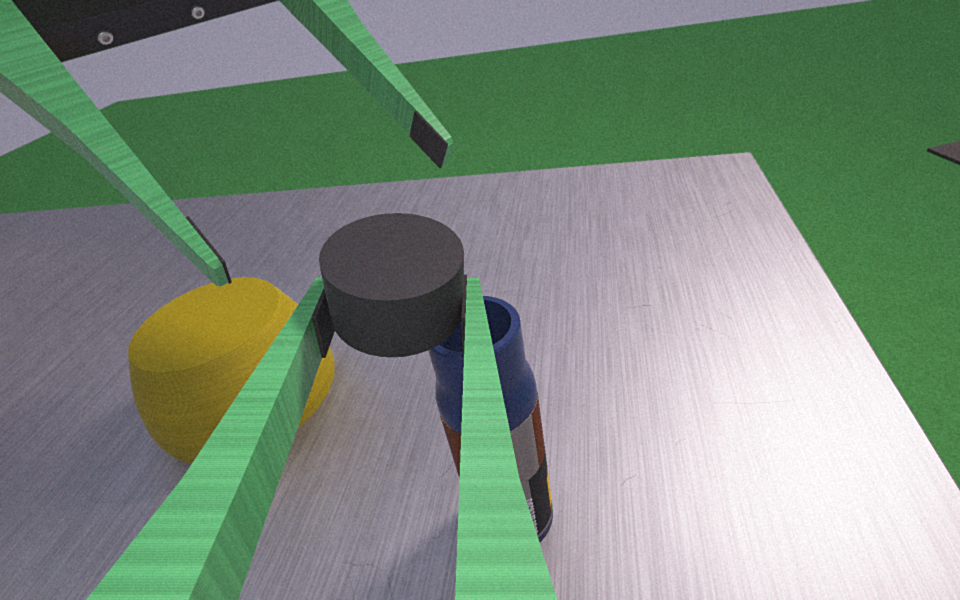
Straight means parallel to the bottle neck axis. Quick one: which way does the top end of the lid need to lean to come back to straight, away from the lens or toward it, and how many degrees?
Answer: Away from the lens, 7°

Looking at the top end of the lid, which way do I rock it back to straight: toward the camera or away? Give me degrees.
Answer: Away from the camera, 7°

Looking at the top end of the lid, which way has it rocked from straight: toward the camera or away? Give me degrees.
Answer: Toward the camera, 7°

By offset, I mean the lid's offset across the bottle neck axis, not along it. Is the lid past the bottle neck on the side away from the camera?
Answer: No

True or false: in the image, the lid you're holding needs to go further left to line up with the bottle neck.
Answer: False

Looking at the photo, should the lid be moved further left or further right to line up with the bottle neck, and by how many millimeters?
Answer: Further right, 17 mm

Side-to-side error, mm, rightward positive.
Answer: -17 mm

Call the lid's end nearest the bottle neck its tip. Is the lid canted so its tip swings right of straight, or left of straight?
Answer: Left

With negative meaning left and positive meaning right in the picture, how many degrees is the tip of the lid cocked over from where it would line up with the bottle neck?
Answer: -10°
